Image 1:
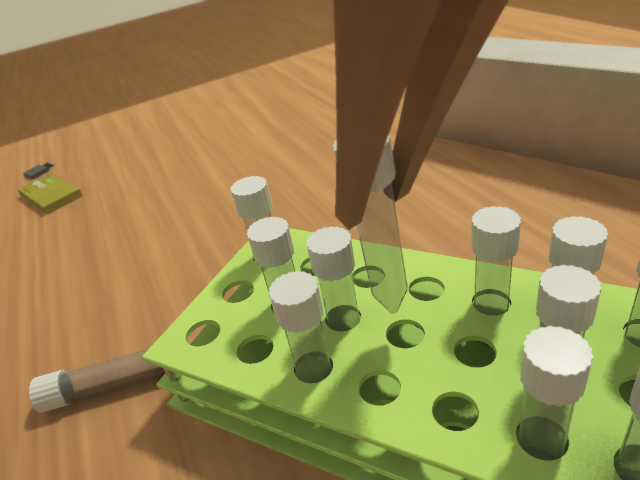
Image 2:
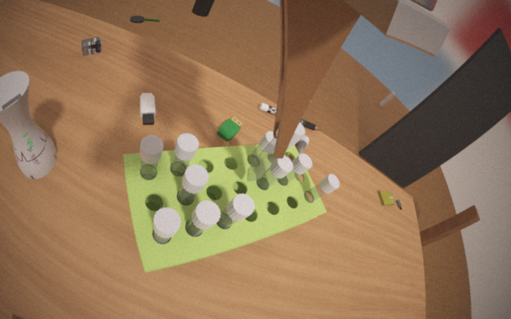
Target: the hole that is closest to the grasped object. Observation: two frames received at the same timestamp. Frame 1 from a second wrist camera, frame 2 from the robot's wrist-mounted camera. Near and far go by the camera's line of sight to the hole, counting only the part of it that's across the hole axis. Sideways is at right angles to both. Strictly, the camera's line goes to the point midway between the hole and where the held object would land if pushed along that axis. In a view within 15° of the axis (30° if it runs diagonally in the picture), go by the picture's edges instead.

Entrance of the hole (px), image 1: (405, 333)
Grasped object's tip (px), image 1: (393, 310)
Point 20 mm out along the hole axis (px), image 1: (401, 291)
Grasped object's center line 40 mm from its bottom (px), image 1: (375, 217)
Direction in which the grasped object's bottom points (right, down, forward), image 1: [0.22, 0.76, 0.62]
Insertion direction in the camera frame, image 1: [0.16, 0.79, 0.59]
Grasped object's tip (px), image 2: (248, 179)
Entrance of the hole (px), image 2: (240, 187)
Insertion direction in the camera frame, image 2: [-0.46, 0.51, 0.73]
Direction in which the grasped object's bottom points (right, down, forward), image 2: [-0.46, 0.57, 0.68]
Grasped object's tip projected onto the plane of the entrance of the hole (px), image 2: (242, 185)
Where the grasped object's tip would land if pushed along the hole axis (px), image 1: (395, 334)
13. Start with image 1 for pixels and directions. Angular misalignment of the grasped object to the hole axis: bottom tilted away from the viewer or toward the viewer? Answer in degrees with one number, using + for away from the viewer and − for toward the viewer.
3
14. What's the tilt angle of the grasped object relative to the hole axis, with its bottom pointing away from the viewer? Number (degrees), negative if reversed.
3
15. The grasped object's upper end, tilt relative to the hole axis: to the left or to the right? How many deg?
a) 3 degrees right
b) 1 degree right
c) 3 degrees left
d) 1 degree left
c
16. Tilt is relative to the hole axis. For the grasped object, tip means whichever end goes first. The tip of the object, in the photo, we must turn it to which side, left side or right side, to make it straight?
left
